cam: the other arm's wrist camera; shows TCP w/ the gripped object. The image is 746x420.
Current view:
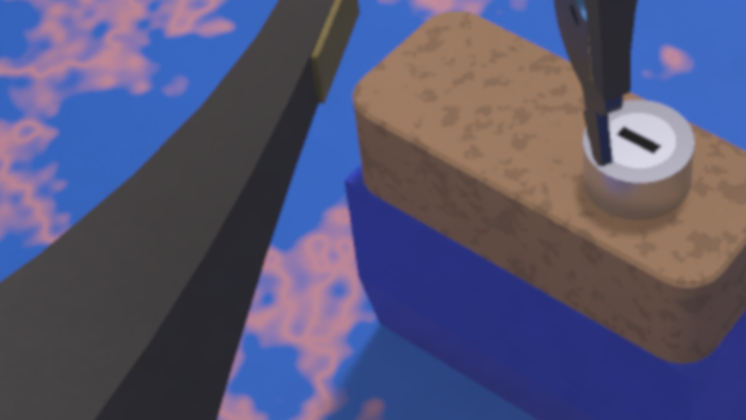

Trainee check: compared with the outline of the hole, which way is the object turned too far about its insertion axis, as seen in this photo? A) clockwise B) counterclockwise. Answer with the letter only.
A
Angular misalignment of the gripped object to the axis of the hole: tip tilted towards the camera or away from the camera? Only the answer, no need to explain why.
Away
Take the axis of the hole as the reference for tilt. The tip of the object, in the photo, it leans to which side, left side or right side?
right
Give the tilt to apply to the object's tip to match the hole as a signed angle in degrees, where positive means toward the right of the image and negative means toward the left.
-5°
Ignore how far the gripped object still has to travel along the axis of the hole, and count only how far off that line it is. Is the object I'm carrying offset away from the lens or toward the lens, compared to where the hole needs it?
It's offset toward the lens.
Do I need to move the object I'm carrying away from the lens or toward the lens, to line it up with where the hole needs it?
I need to move it away from the lens.
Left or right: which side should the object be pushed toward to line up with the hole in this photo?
right
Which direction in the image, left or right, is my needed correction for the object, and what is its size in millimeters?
Right, 7.1 mm
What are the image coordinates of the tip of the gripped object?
(600,158)
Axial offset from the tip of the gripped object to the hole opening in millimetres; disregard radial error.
7.2 mm
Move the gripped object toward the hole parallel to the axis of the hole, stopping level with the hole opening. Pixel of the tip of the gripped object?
(600,184)
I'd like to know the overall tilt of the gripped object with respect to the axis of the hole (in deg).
6
